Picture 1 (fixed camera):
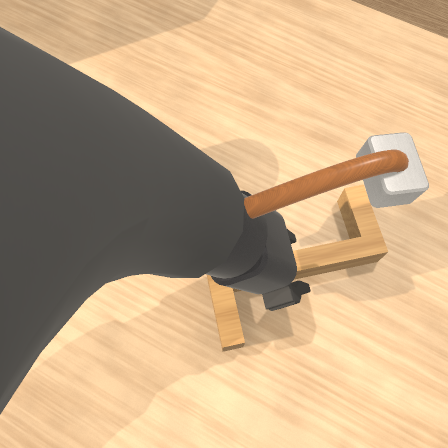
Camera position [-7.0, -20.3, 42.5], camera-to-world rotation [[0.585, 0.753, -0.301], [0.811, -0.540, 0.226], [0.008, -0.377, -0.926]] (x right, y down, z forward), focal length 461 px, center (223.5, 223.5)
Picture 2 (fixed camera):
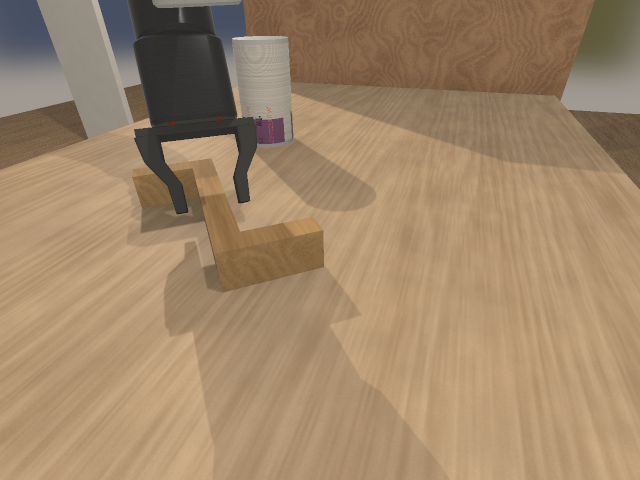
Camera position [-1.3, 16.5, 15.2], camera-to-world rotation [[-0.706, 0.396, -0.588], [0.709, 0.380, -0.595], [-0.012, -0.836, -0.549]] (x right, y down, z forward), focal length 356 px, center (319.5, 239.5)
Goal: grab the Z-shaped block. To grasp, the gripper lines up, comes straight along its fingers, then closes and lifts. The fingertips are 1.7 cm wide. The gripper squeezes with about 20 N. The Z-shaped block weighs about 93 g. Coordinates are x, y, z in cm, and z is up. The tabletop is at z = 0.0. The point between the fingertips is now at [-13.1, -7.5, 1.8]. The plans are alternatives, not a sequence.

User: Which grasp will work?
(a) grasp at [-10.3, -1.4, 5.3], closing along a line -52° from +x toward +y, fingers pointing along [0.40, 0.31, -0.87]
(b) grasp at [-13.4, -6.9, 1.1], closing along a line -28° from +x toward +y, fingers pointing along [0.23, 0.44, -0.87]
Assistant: (b)

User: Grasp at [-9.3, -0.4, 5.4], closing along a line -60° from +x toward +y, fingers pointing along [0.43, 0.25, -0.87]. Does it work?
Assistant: No.

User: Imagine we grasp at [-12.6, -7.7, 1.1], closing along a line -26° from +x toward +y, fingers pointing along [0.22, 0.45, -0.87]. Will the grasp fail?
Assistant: No

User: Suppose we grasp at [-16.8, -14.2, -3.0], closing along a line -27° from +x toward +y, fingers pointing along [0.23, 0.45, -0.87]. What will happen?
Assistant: A finger hits the table on the way in.

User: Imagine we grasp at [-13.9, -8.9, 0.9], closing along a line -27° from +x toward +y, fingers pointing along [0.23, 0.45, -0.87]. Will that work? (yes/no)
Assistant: yes

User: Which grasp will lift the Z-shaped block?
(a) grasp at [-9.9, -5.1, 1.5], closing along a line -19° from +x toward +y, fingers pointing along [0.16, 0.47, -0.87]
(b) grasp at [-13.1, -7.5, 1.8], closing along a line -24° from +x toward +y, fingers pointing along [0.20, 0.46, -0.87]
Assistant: (b)

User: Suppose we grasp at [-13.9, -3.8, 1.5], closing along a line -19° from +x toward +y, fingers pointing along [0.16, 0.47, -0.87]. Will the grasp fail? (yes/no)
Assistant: yes

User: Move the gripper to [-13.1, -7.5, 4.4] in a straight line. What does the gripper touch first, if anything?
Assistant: Nothing

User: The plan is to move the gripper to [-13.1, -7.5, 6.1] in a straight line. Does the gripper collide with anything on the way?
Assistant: No.
